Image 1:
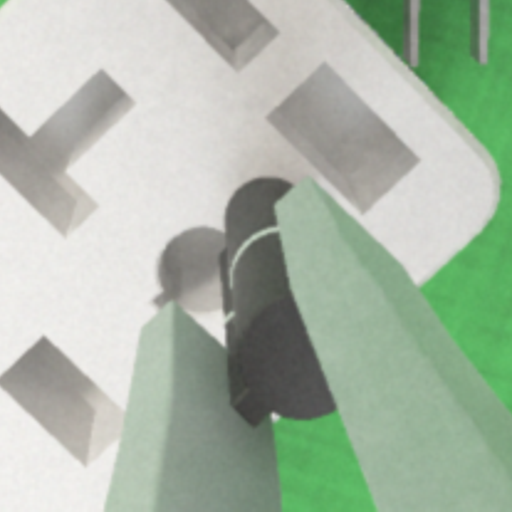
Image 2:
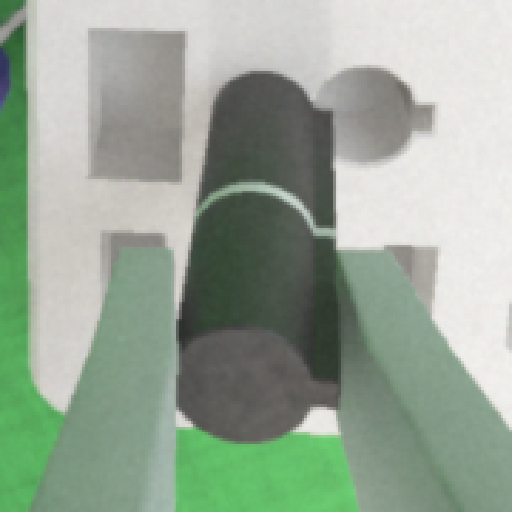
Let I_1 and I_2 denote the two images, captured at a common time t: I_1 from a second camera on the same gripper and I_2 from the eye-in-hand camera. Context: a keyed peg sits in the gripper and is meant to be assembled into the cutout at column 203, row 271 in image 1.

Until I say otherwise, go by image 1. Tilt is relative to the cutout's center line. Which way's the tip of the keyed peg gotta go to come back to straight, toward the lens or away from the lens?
Toward

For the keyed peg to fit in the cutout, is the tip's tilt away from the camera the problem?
Yes

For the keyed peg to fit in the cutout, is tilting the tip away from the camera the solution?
No

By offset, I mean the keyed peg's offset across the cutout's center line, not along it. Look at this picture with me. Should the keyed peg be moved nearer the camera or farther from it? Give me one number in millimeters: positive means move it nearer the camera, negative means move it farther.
-8.1 mm

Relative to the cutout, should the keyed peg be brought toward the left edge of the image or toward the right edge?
It should be brought toward the left edge.

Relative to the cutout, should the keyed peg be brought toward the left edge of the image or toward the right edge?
It should be brought toward the left edge.

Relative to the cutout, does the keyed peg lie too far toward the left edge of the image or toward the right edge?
It lies too far toward the right edge.
